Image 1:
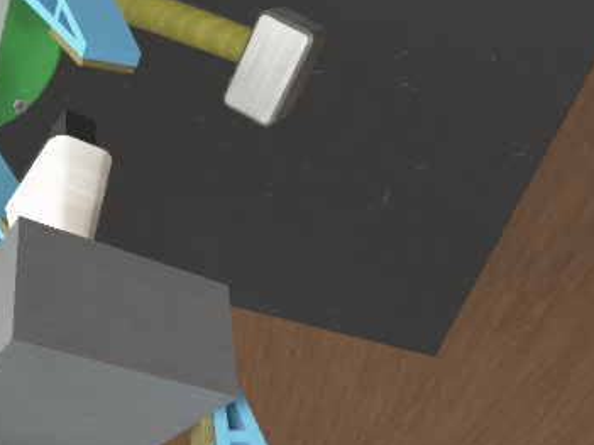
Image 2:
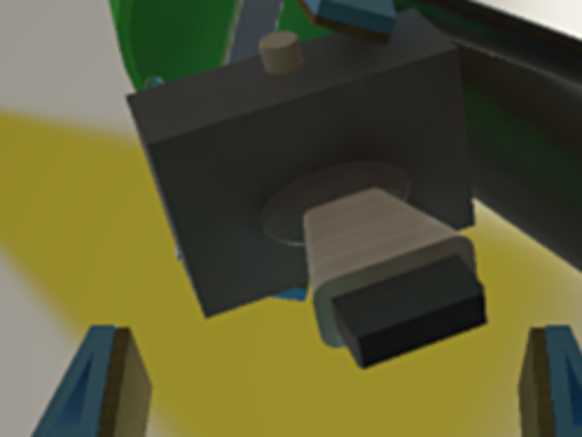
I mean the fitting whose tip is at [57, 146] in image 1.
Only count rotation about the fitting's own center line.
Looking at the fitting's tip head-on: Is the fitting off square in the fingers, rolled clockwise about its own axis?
no
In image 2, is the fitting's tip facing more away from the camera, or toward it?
toward
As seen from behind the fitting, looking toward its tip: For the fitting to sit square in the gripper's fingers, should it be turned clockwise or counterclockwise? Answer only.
counterclockwise
